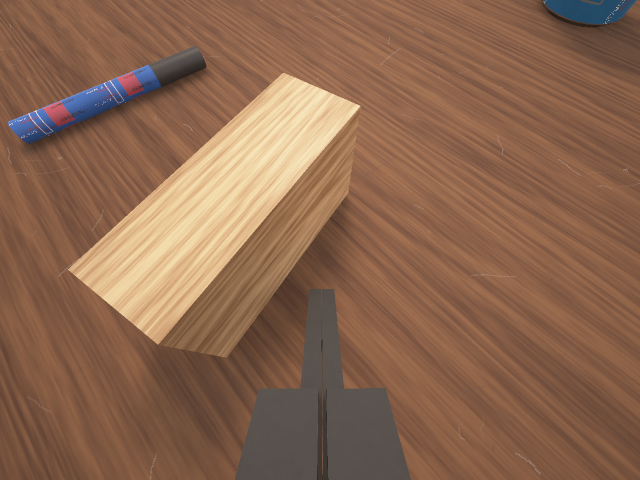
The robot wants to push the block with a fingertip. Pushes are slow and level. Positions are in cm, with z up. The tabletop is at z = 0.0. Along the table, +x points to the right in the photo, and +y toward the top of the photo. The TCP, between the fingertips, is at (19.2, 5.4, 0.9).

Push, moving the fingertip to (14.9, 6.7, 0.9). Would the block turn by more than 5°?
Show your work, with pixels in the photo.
The push goes from (321, 299) to (242, 274).
In the photo, it goes mostly left.
The center of mass is at (254, 218). Projected to the push's height, it's at (263, 239).
The push's line passes below the center of mass.
Pushing left, below the center of mass, turns it clockwise.
Answer: Yes

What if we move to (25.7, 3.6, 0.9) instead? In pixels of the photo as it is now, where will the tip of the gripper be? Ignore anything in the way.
(456, 335)

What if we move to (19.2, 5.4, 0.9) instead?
(322, 298)

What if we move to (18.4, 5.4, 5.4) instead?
(299, 269)
